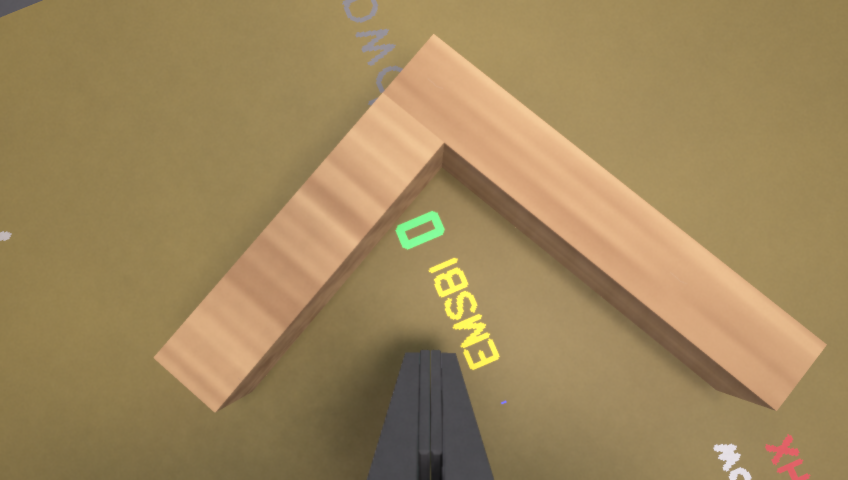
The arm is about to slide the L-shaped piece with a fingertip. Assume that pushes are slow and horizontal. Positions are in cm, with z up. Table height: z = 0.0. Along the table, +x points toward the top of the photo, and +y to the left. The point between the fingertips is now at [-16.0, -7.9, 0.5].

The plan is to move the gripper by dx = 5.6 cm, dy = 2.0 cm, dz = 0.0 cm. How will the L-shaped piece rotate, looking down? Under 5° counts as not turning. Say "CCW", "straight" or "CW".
CW

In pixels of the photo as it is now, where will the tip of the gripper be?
[336, 111]

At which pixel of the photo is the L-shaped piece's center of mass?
[471, 234]

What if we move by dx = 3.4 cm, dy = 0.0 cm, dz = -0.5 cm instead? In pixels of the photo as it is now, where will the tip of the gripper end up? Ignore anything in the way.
[431, 213]
